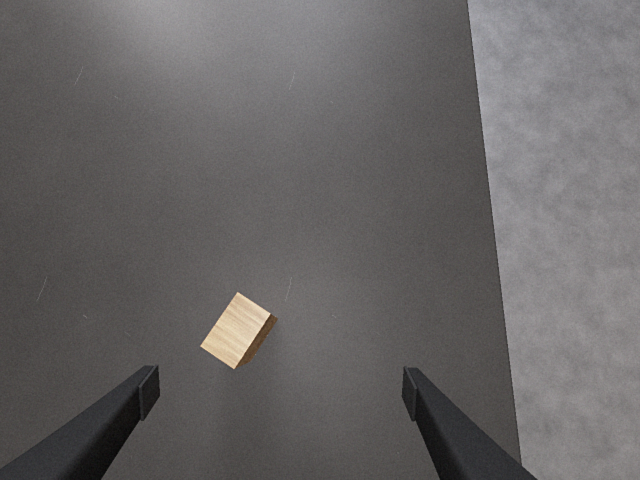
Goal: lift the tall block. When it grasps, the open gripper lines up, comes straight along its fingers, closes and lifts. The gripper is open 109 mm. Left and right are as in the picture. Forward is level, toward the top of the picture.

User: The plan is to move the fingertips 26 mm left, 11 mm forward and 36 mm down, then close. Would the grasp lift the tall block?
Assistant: Yes.
